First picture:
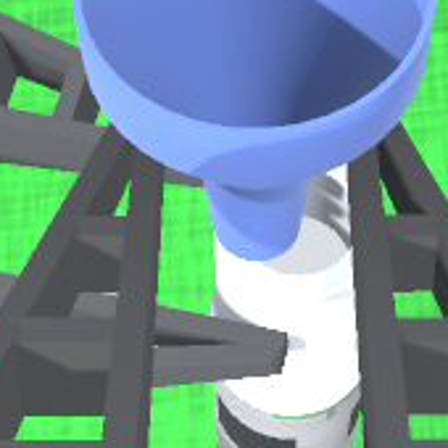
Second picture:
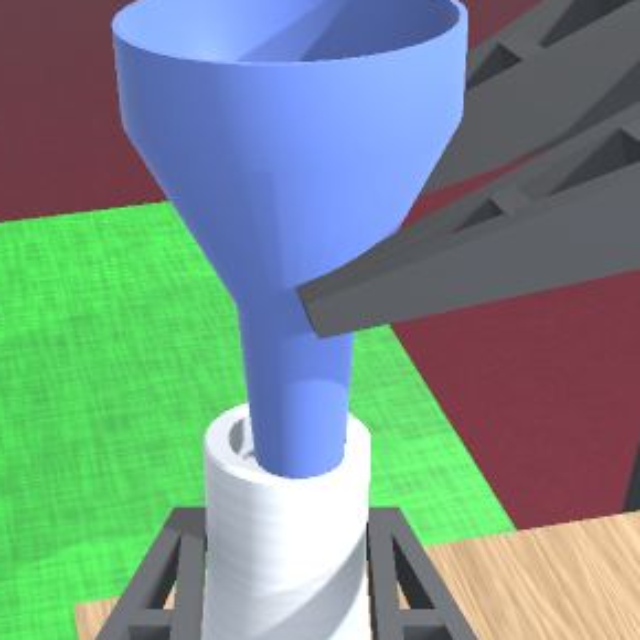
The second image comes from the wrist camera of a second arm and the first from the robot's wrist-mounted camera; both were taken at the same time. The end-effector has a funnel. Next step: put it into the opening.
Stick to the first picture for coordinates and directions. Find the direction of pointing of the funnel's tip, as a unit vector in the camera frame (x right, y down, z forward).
[0.00, 0.54, 0.84]

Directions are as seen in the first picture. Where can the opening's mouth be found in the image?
(297, 220)

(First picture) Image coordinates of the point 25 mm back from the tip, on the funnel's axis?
(255, 125)

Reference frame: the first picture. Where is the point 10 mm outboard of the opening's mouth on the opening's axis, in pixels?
(299, 187)

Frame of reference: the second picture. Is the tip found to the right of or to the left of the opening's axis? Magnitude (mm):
1.7 mm right

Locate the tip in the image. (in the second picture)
(299, 453)

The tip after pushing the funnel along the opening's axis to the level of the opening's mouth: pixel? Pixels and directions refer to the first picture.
(256, 223)

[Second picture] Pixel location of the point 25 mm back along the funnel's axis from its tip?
(295, 276)

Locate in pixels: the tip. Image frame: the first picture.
(256, 221)

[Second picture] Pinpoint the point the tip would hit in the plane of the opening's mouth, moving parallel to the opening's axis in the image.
(299, 457)

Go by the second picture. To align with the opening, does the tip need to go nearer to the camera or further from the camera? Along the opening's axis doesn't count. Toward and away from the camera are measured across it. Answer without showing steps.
Further

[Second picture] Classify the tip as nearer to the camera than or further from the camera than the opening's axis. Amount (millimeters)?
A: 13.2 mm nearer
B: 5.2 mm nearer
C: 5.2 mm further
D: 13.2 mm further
B

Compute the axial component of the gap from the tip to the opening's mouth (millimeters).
0.6

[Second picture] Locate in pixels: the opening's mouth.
(287, 437)

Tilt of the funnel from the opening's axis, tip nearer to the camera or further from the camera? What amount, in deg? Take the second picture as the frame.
1° further

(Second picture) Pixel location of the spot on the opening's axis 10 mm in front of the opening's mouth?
(288, 371)

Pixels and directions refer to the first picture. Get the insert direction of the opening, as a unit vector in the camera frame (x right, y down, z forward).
[0.00, 0.51, 0.86]

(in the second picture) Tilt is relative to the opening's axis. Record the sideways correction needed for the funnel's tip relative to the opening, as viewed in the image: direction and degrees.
Left, 2°

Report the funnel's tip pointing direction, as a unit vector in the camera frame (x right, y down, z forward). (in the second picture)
[0.03, 0.81, 0.58]

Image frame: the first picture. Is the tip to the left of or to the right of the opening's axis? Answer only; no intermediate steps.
Left
